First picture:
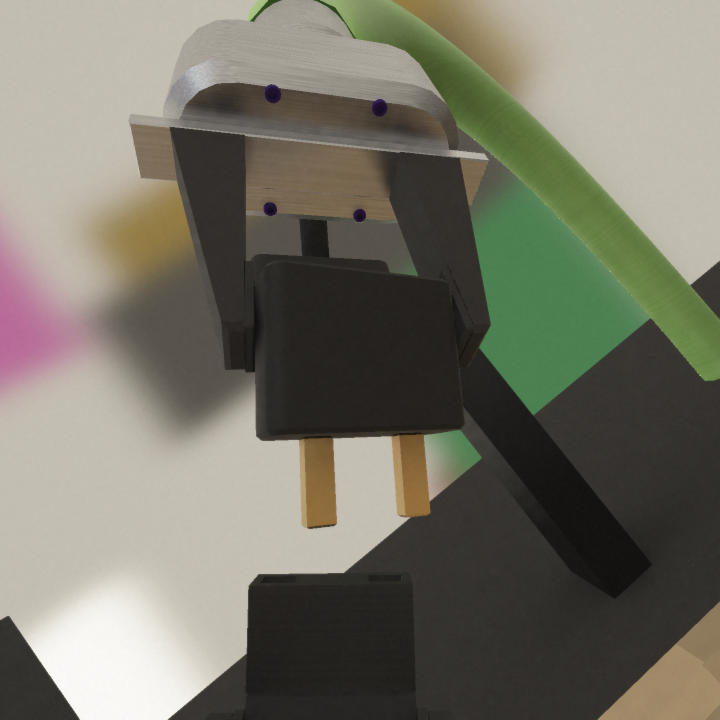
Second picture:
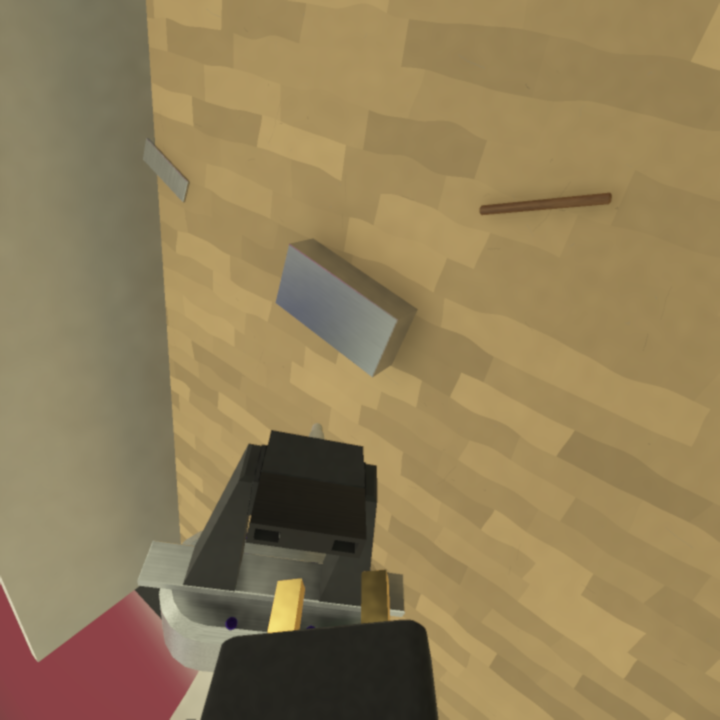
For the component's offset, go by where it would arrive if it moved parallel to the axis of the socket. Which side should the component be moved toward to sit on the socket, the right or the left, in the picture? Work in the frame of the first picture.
left
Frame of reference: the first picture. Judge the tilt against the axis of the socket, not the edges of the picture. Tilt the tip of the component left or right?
Left
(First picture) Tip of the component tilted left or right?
Right
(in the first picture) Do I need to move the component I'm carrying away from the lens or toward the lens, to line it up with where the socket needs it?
I need to move it toward the lens.
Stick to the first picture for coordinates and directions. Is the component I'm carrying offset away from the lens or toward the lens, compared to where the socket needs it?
It's offset away from the lens.
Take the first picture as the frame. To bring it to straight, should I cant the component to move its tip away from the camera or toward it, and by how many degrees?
Tip away from the camera, 3°
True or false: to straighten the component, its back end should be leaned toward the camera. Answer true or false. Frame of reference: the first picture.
true
